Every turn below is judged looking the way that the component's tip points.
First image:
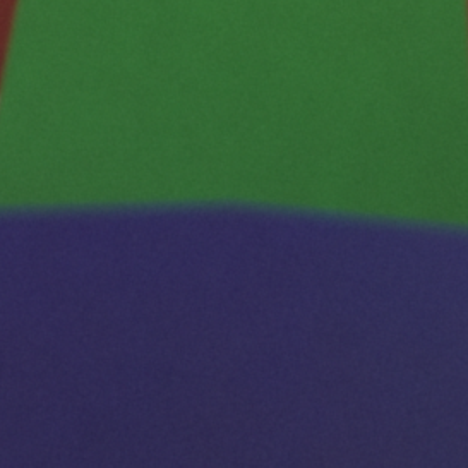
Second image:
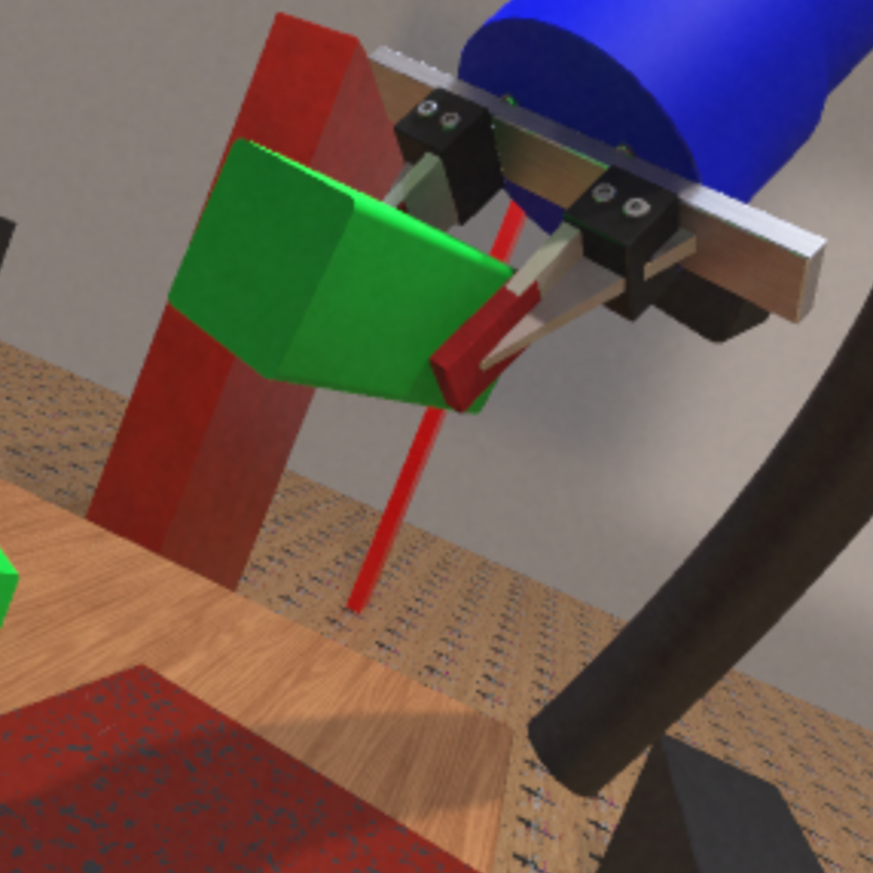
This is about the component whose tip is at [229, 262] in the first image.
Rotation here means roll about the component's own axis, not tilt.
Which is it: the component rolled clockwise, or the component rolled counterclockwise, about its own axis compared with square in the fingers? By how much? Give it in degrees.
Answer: clockwise, 2.0°
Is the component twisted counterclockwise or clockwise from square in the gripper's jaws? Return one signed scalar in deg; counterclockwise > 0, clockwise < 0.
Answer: -2.0
